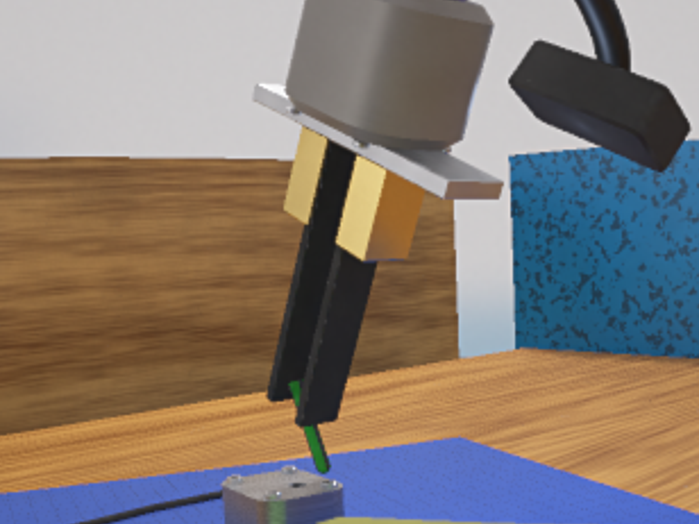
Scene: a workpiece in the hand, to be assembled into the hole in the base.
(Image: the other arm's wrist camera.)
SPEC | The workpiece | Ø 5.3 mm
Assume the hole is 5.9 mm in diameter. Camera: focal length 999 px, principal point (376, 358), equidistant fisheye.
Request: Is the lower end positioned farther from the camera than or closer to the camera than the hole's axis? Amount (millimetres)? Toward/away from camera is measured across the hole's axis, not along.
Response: Hard to tell from this view: somewhere between 0 mm and 14 mm farther. A closer look or another angle would help.

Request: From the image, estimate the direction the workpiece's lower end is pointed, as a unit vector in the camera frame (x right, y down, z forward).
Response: [0.32, 0.92, -0.21]

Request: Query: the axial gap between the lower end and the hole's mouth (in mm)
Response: 2

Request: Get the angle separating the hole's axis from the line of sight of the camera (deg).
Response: 76

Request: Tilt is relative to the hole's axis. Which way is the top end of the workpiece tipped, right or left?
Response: It's tipped left.

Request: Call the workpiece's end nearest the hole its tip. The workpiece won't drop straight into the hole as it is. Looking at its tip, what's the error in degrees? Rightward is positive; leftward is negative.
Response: +15°

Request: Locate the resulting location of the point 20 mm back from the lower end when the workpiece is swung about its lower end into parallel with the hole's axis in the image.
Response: (322, 416)

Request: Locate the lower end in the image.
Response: (325, 473)

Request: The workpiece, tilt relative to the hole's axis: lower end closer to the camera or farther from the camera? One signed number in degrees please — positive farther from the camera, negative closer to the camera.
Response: -21

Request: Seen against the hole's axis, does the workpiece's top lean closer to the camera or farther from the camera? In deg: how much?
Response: 21 degrees farther

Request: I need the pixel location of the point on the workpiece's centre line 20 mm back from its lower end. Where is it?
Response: (307, 419)

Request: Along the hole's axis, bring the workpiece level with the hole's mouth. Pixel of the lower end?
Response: (325, 478)

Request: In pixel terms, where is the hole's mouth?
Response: (297, 485)

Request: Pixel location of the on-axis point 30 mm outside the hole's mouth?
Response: (292, 397)

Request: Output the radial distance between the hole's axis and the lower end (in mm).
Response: 12
